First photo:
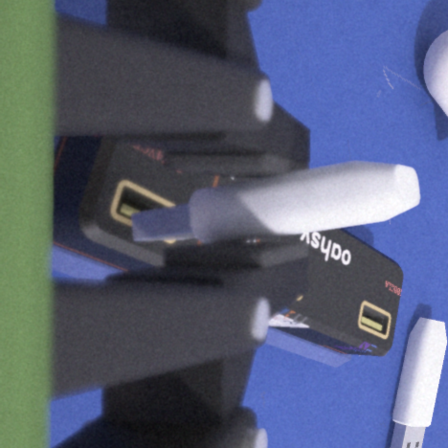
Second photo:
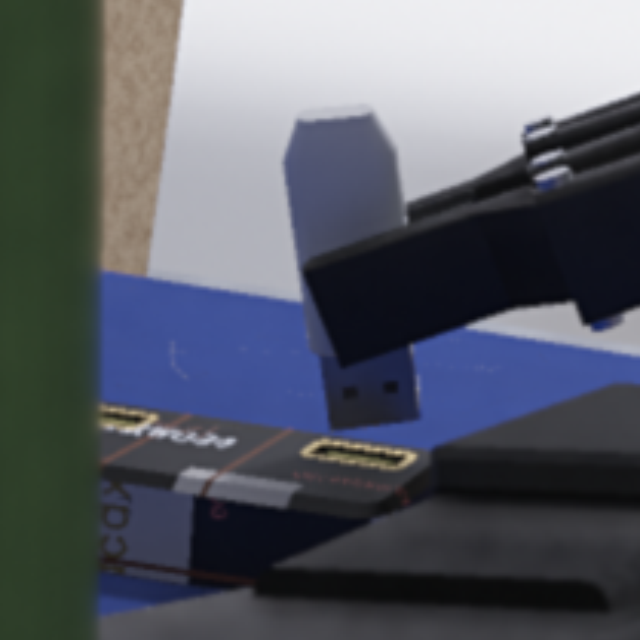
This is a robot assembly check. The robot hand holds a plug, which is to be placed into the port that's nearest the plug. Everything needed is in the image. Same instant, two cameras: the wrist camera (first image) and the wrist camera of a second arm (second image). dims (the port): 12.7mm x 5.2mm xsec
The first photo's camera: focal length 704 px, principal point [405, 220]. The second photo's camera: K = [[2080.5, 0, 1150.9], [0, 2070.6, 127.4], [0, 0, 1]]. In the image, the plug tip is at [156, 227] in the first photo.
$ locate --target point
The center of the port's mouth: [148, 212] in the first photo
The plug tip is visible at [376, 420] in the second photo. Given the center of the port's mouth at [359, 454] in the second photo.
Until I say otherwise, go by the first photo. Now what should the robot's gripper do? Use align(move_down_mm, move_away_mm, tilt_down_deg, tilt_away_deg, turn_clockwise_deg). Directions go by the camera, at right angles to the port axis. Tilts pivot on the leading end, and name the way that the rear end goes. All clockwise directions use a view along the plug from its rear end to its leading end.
align(-2.6, 2.0, 5, -11, 22)

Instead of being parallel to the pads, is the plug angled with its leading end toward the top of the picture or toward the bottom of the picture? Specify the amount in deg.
down, 9 deg
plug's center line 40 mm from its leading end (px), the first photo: [373, 191]
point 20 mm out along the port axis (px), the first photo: [233, 207]
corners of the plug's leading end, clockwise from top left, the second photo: [331, 419], [421, 408], [421, 421], [329, 433]
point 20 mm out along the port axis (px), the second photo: [369, 316]
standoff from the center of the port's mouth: 4.2 mm
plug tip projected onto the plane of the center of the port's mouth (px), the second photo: [373, 449]
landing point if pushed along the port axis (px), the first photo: [140, 228]

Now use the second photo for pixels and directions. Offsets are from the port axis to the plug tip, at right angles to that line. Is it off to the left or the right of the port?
right

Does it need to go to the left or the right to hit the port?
left
